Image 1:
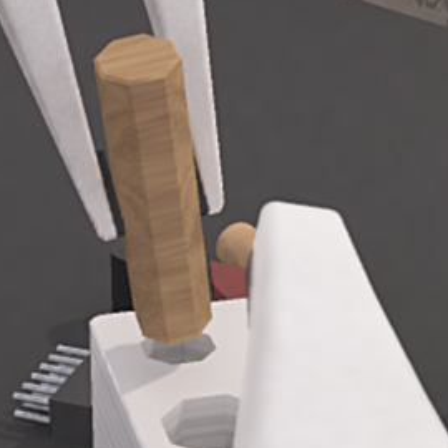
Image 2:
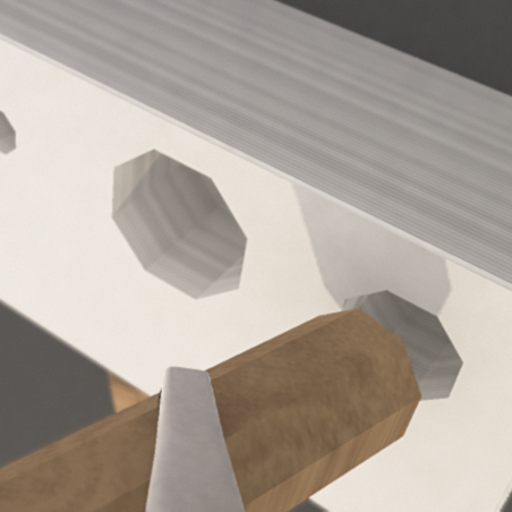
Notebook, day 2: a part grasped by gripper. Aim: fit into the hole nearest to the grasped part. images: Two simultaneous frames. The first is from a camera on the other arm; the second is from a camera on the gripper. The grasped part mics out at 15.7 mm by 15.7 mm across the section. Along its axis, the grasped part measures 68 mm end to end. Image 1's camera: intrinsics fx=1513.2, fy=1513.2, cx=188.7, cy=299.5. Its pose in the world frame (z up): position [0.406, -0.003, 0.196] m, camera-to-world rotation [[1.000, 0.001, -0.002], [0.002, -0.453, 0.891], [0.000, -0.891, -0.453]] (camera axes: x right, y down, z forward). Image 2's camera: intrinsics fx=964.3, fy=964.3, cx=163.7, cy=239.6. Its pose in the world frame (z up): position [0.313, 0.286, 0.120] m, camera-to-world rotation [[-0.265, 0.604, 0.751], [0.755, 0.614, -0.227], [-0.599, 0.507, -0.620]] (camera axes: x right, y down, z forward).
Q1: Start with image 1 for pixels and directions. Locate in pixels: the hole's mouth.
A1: (178, 345)
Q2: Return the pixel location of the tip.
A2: (174, 319)
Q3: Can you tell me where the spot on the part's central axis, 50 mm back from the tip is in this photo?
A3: (147, 133)
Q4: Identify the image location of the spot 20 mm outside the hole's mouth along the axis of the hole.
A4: (177, 263)
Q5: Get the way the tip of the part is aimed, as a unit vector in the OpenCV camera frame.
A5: [0.10, 0.74, 0.67]
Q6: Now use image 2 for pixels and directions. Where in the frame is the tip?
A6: (364, 372)
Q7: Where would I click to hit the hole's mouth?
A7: (396, 348)
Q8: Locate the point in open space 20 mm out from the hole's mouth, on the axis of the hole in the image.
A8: (314, 452)
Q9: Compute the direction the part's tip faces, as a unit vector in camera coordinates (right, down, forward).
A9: [0.75, -0.27, 0.61]
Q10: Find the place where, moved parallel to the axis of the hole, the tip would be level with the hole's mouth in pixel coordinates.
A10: (391, 338)
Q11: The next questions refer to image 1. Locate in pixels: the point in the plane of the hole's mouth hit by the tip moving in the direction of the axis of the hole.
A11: (174, 348)
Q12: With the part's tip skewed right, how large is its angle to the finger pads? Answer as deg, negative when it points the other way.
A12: 0.0
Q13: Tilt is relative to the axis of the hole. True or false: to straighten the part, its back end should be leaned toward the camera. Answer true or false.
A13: false
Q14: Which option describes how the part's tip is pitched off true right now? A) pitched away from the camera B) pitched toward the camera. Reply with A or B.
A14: A
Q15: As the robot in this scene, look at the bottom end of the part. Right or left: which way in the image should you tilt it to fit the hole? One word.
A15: left
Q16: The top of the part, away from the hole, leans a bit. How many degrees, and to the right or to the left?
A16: 5.7° to the left
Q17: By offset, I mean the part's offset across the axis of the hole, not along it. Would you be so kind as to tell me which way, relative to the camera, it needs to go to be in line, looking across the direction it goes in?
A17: Away from the camera
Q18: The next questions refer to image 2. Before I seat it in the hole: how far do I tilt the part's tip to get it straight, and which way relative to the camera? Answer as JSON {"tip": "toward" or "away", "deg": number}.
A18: {"tip": "toward", "deg": 6.1}
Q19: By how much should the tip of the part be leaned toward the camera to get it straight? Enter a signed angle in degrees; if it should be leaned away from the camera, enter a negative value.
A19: 6.1°
